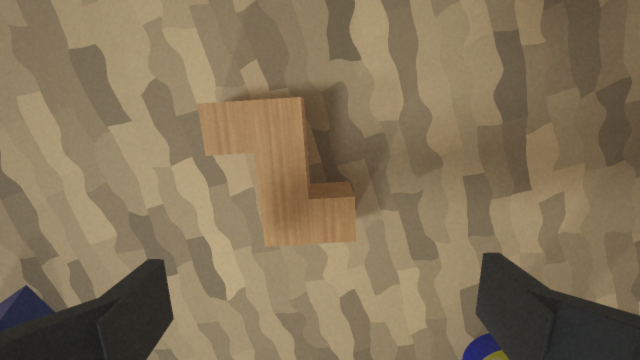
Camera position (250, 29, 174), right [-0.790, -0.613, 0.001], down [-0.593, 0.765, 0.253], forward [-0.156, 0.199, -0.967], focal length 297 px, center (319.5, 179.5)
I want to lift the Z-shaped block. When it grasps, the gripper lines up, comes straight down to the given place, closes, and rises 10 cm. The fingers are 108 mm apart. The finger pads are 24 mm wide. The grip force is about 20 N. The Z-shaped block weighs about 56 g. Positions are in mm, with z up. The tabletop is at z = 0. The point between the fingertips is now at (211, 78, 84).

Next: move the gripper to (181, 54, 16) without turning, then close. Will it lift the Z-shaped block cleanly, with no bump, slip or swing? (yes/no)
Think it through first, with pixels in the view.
Open fingertips: (293, 216) and (483, 212)
Their height above the table: 16 mm
Way in: a finger hits the Z-shaped block at (291, 244).
Answer: no

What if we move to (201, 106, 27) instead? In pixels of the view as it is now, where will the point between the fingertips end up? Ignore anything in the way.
(304, 269)

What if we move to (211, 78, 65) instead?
(323, 258)

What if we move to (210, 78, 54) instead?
(324, 247)

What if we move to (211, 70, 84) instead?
(337, 270)

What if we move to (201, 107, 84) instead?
(294, 355)

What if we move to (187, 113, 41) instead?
(316, 308)

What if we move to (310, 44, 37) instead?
(188, 40)
